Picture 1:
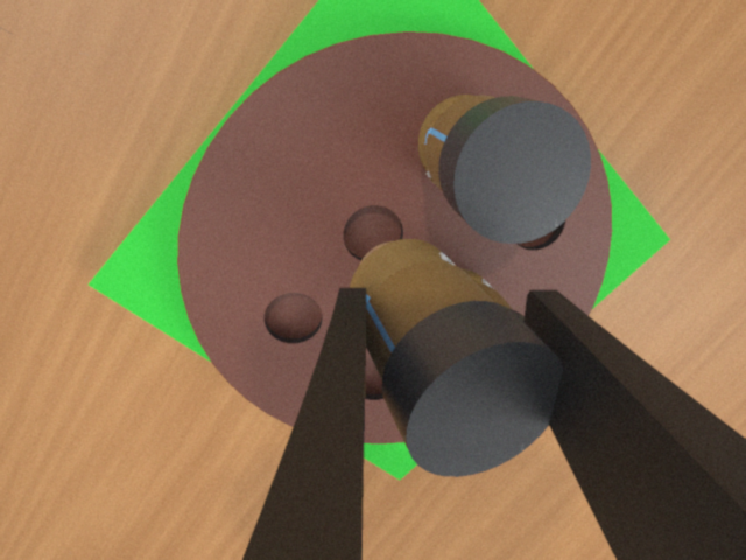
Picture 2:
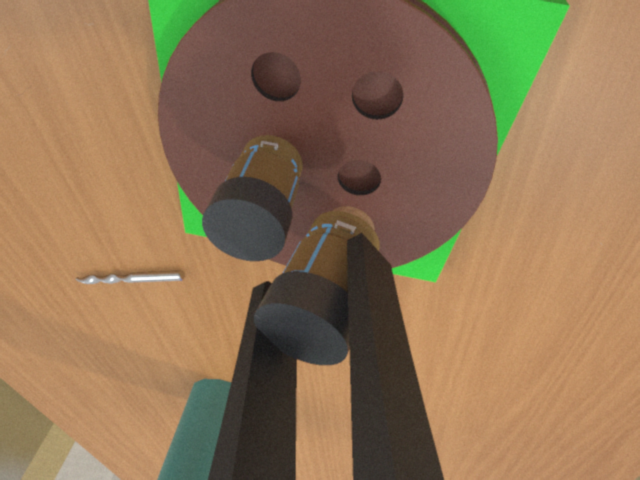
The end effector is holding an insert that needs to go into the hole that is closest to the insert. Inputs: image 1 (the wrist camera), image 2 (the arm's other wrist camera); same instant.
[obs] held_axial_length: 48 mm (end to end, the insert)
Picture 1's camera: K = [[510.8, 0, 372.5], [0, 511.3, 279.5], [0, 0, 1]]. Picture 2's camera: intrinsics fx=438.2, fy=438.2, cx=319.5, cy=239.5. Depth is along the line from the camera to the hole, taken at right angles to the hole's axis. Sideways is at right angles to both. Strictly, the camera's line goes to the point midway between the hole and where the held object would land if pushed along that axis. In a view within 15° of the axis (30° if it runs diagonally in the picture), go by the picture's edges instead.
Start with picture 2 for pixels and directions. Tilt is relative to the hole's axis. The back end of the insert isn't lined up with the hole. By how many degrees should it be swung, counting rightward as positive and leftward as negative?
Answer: +11°
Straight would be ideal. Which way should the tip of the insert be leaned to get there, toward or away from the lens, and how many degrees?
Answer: Away from the lens, 2°
